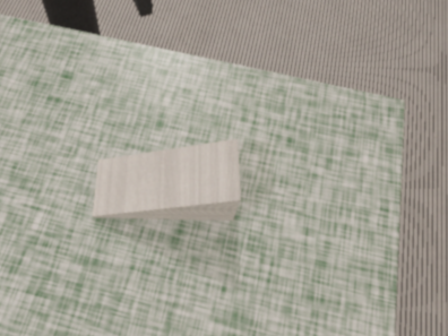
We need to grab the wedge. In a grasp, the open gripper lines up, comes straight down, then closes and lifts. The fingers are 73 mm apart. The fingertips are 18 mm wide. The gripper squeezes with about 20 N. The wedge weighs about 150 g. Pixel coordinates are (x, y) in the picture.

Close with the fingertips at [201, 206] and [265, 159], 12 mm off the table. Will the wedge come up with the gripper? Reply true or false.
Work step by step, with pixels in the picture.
Way in: a finger hits the wedge at [210, 202].
Answer: false
